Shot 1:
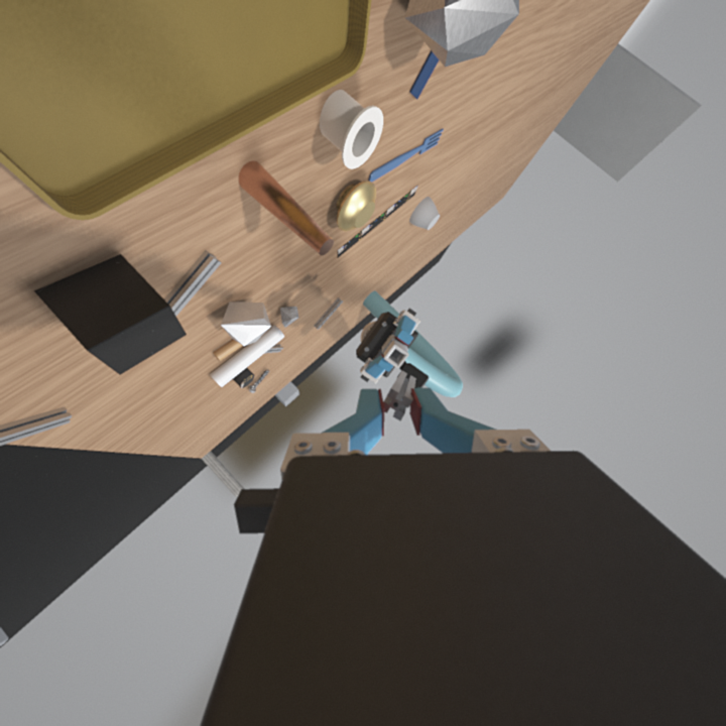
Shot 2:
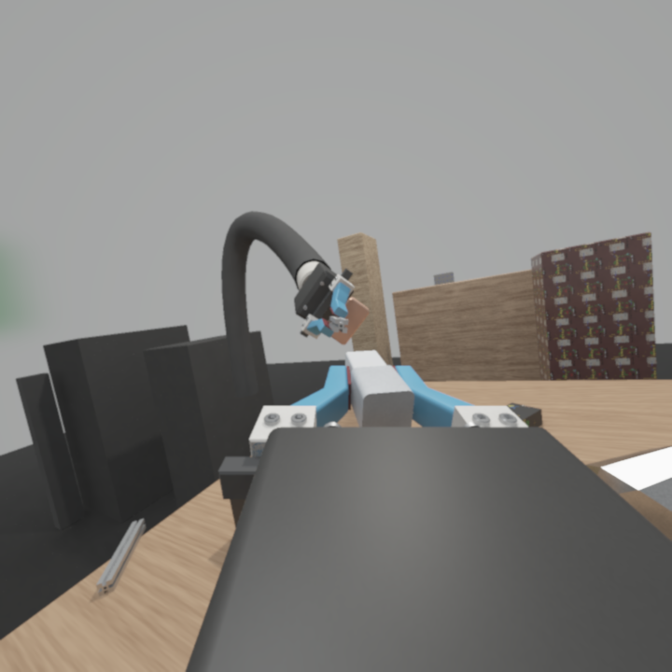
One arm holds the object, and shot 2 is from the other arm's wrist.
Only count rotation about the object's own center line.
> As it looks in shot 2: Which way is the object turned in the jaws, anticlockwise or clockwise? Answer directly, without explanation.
Anticlockwise

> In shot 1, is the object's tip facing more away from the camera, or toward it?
Away
